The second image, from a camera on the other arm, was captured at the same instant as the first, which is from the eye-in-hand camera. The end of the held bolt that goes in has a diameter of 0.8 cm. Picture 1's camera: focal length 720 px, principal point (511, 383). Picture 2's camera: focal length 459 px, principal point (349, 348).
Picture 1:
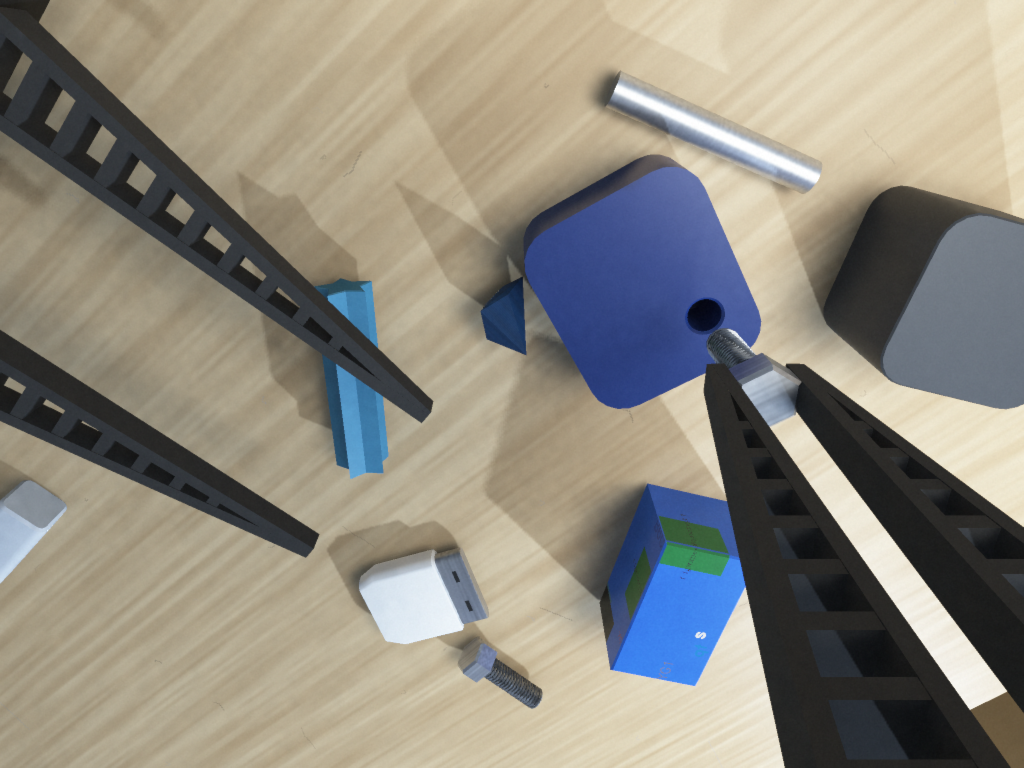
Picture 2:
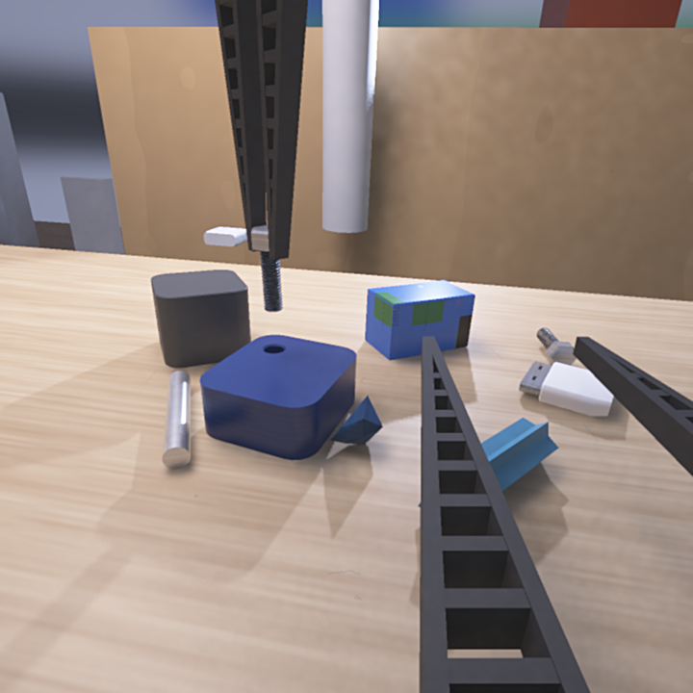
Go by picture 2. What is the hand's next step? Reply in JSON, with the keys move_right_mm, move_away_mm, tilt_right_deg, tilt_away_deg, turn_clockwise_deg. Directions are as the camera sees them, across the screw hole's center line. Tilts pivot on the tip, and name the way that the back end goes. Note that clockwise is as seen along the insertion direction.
{"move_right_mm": -0.4, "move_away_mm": 0.0, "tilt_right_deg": 2, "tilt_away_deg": 1, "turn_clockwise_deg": 0}
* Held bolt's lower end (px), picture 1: (722, 343)
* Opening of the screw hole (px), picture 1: (705, 316)
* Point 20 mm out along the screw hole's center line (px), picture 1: (725, 345)
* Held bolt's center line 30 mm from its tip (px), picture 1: (763, 393)
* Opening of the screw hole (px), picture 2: (274, 348)
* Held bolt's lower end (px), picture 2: (273, 309)
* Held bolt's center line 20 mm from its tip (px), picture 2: (270, 261)
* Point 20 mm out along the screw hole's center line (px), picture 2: (272, 304)
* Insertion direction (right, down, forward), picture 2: [-0.04, 0.91, 0.41]
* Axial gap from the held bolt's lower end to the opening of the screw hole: 18 mm
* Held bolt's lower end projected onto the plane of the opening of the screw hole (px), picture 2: (274, 348)
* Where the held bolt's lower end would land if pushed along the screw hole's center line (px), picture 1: (704, 317)
